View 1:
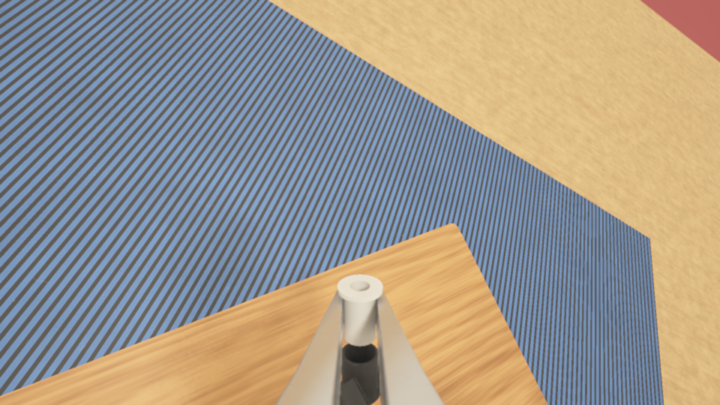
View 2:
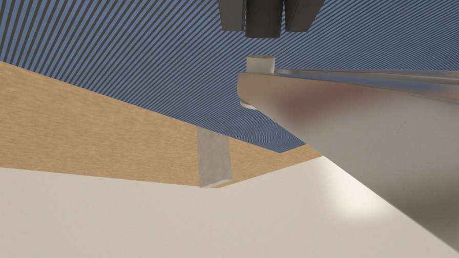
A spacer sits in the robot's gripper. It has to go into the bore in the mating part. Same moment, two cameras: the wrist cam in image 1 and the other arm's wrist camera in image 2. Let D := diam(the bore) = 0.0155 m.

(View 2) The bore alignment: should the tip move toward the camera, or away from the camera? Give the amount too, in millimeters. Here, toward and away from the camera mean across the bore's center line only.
Away, 0.1 mm
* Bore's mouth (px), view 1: (359,351)
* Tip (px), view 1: (359,335)
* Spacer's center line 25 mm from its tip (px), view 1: (360,289)
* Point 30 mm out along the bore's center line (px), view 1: (359,298)
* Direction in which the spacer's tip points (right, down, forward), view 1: [0.00, 0.95, 0.32]
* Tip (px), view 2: (261,56)
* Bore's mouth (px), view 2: (262,37)
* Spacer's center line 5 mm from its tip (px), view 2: (260,66)
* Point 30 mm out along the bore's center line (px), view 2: (258,93)
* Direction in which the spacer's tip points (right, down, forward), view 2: [0.02, -0.91, -0.41]
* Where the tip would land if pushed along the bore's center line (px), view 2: (262,37)
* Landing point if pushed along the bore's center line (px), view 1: (359,351)
